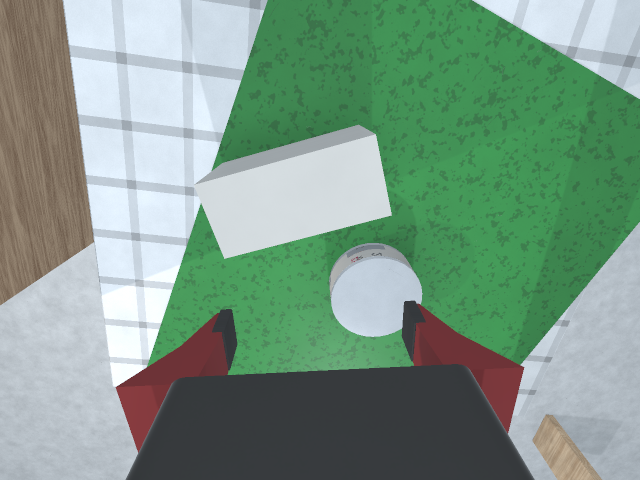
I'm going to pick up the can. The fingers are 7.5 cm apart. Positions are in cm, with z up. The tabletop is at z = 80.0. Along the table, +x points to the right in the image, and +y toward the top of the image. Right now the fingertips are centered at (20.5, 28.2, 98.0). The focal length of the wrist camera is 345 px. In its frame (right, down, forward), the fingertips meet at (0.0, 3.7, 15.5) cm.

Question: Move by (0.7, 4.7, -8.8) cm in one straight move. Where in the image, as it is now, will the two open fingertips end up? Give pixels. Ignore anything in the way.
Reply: (267, 178) and (386, 173)

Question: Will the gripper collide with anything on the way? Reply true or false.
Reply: false

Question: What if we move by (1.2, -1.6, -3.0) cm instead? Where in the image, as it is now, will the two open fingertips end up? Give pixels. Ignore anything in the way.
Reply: (270, 317) and (407, 310)

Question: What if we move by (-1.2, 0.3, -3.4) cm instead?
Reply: (224, 283) and (364, 276)
